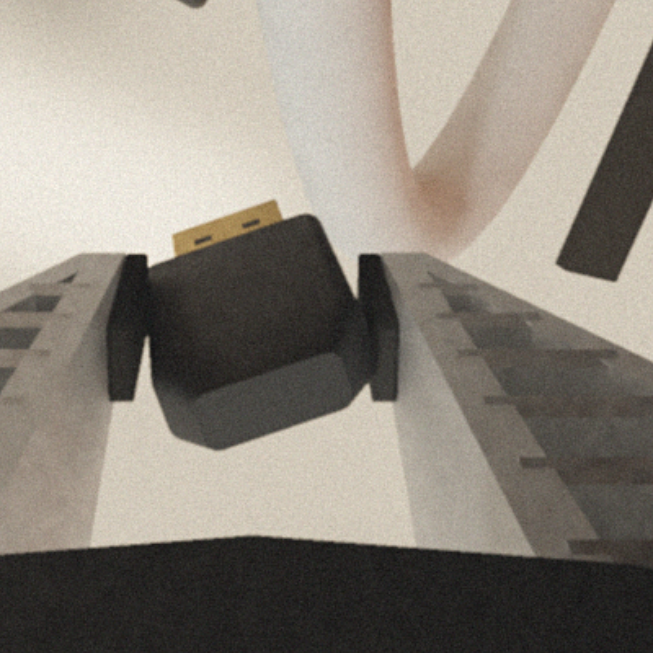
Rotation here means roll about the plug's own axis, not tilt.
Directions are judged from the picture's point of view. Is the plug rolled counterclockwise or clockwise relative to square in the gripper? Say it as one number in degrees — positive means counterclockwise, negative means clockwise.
+18
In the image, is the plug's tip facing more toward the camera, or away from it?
away
